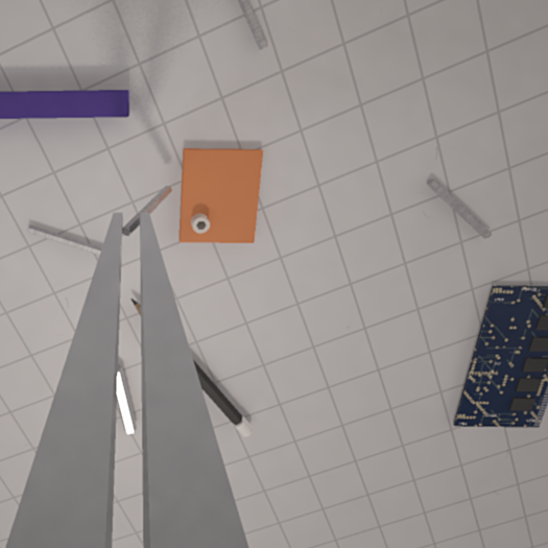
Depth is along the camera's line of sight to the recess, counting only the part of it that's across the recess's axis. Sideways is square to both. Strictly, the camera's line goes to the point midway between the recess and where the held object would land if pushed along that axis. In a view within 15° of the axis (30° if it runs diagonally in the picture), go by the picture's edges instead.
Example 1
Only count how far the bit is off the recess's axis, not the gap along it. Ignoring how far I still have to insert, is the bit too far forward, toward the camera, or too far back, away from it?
It's too far forward.
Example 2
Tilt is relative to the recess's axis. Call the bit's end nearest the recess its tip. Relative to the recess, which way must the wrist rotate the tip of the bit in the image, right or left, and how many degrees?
Left, 27.0 degrees
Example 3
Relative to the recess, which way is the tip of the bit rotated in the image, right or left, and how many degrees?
Right, 27.0 degrees
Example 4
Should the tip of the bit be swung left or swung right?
It should be swung left.
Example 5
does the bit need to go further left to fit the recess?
no
